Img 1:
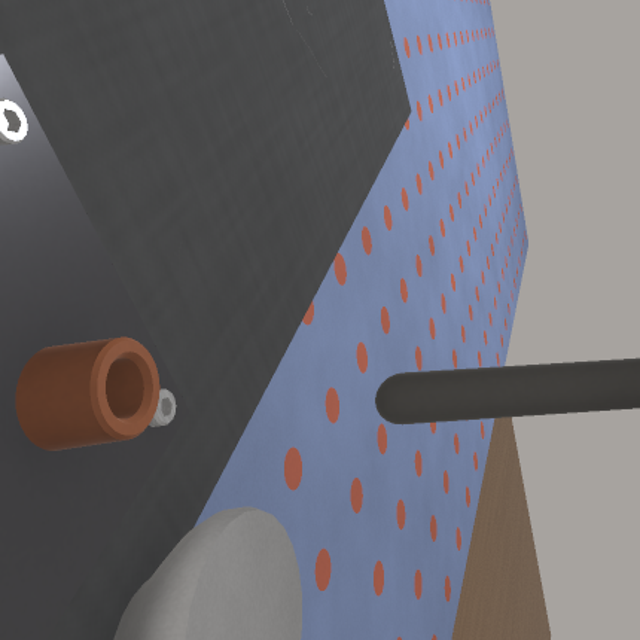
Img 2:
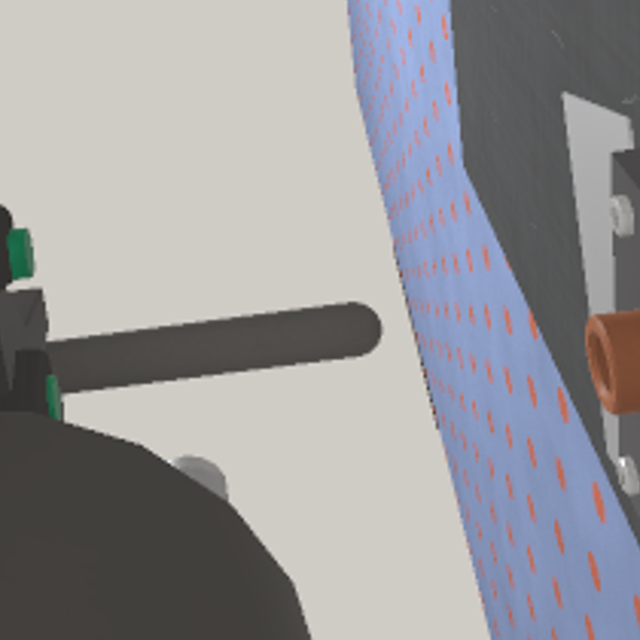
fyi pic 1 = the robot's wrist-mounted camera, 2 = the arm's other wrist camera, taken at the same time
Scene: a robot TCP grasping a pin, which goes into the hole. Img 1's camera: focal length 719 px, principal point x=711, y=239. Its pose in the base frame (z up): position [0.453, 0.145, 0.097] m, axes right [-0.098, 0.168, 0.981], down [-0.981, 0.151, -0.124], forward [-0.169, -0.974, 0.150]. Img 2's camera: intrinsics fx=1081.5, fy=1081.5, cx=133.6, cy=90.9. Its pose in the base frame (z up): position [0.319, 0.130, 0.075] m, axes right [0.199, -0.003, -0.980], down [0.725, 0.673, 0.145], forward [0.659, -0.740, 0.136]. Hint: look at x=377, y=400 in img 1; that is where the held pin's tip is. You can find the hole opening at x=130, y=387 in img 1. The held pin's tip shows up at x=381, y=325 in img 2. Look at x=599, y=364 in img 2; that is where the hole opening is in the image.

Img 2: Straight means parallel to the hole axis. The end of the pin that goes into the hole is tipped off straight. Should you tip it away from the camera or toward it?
toward
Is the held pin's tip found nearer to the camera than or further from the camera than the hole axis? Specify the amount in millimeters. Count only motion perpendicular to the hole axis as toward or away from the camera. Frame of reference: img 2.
nearer, 3.6 mm
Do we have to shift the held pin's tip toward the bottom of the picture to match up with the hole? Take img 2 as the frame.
yes
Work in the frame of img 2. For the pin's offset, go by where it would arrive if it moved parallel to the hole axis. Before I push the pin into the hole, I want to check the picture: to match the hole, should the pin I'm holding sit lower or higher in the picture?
lower
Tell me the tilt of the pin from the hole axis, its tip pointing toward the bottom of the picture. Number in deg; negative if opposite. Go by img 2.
-1
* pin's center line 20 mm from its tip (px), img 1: x=548, y=388
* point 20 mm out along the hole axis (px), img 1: x=328, y=359
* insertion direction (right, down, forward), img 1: [-0.98, 0.12, -0.15]
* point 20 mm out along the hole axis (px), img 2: x=416, y=384
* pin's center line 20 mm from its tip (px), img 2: x=204, y=348
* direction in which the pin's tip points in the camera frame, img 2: [0.99, -0.14, -0.04]
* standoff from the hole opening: 23.0 mm
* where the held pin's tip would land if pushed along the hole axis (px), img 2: x=594, y=301
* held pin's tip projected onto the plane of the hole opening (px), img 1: x=164, y=432
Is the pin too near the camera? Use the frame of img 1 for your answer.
No
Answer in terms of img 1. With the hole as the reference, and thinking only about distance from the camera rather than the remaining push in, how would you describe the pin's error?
Further from the camera than the target
